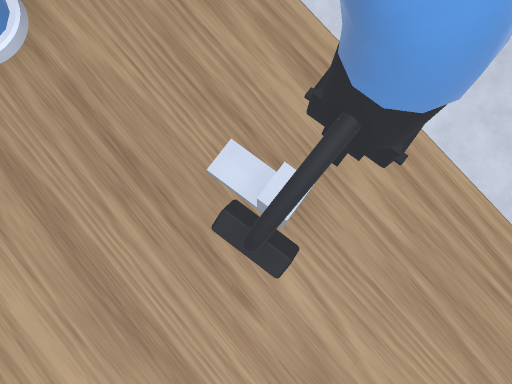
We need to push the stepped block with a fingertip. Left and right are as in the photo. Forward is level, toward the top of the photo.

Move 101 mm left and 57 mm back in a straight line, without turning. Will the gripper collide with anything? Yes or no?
Yes
